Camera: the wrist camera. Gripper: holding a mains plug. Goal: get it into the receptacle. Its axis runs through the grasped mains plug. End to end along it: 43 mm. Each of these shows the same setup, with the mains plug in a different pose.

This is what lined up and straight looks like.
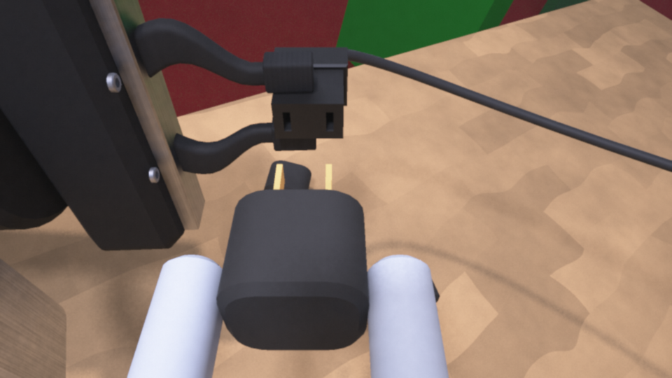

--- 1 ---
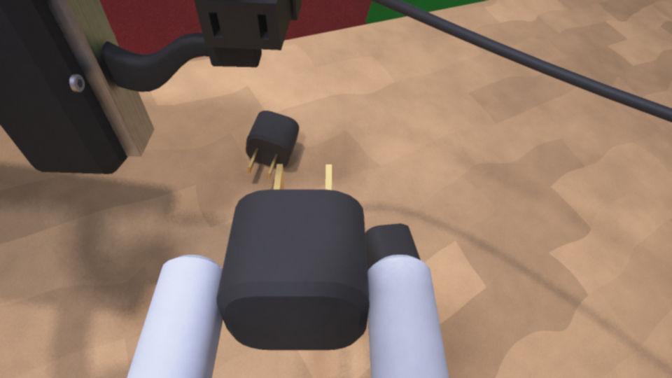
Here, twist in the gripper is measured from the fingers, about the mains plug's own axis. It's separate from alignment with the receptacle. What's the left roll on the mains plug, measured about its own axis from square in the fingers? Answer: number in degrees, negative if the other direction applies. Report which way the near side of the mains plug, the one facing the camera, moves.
0

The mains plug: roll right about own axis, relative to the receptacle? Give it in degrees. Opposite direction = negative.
0

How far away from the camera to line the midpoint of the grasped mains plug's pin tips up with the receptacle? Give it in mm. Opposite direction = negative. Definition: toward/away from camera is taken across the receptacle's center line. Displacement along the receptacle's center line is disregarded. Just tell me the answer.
-17.7

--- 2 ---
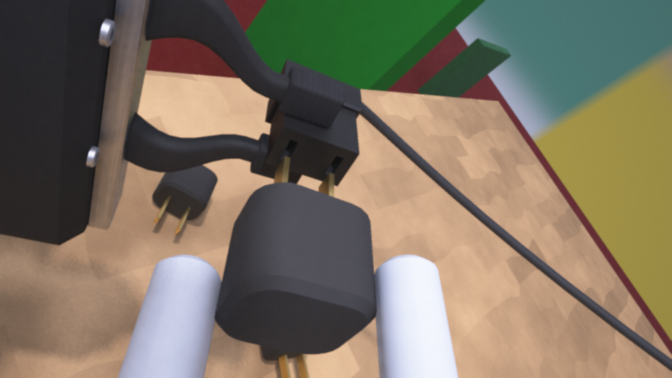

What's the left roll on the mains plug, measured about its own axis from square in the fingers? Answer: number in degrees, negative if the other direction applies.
-28

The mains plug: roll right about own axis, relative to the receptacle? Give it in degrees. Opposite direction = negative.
2

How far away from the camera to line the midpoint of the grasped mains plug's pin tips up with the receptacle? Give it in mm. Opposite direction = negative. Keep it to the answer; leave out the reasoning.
-3.9

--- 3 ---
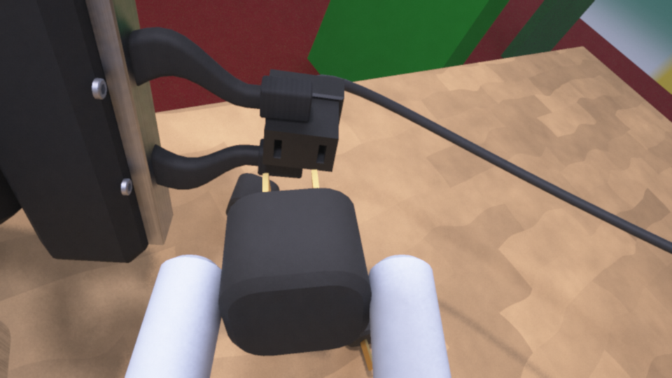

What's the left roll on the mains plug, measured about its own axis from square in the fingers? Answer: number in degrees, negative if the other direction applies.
0

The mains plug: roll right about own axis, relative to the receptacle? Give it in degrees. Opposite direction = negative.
-9

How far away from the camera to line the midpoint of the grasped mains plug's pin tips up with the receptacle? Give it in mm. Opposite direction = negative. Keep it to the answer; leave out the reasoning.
0.6
